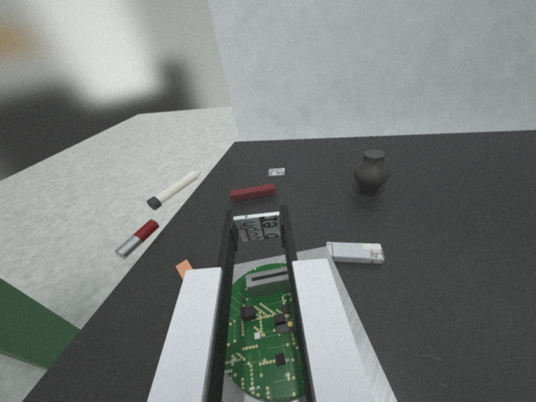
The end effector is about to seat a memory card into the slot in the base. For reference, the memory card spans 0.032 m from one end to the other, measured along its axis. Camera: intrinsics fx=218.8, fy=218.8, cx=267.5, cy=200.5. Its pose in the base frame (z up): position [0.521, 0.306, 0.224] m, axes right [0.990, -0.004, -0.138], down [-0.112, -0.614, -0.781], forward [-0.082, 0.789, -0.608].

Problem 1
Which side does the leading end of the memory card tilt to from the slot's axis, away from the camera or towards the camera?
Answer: Away
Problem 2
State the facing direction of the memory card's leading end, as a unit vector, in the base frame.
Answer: [-0.06, 0.36, -0.93]
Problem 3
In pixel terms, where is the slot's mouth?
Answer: (269, 276)
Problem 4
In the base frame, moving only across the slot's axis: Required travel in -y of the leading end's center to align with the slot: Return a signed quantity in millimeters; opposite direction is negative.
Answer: 11.2
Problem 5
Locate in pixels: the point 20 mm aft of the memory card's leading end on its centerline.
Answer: (258, 225)
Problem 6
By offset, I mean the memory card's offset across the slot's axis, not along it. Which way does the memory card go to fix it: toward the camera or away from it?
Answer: Toward the camera, 11.3 mm.
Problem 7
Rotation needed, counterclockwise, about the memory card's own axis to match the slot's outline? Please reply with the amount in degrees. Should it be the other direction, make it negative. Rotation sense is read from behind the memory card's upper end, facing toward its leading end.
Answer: 5
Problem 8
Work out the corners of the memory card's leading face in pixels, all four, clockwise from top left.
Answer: (243, 238), (279, 234), (280, 237), (243, 241)
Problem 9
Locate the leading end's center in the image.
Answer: (261, 238)
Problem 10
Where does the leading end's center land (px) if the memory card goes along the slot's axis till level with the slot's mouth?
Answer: (267, 262)
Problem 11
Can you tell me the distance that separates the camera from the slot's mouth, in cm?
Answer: 15.6 cm
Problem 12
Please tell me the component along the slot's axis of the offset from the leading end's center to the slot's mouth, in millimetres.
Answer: 25.4
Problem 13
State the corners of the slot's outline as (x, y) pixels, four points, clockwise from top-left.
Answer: (251, 277), (287, 270), (287, 274), (251, 281)
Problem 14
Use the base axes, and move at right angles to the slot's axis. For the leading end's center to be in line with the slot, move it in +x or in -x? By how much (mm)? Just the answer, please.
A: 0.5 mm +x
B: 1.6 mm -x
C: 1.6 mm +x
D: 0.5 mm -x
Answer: C
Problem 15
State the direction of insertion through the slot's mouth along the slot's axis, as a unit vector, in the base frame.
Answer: [0.00, 0.00, -1.00]
